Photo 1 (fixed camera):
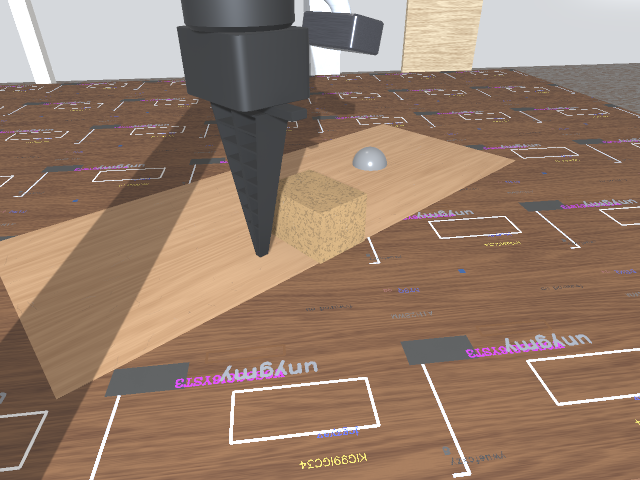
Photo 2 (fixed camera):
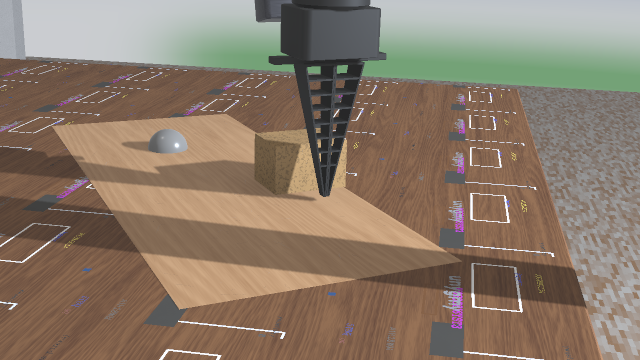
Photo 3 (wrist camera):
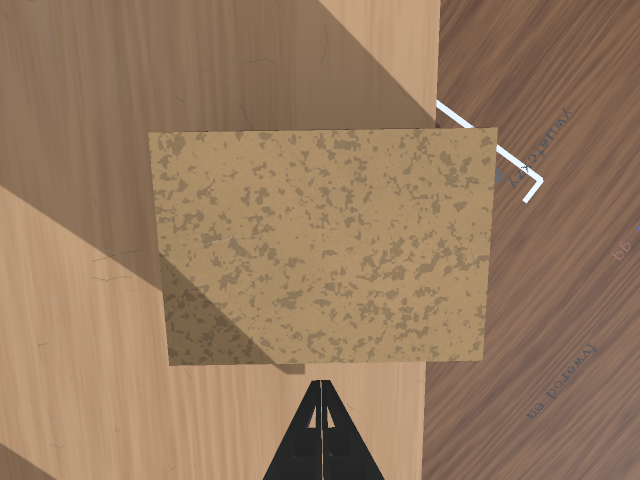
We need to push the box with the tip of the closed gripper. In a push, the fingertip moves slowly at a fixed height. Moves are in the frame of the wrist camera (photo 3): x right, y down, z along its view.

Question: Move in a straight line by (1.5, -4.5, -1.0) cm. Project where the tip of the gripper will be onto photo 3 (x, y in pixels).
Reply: (370, 257)

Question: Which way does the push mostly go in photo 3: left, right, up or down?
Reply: up

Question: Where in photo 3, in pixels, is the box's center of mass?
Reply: (323, 231)

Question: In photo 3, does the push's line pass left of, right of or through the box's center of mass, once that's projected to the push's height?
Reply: Right of it

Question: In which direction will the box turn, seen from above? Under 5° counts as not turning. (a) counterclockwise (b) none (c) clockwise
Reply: a
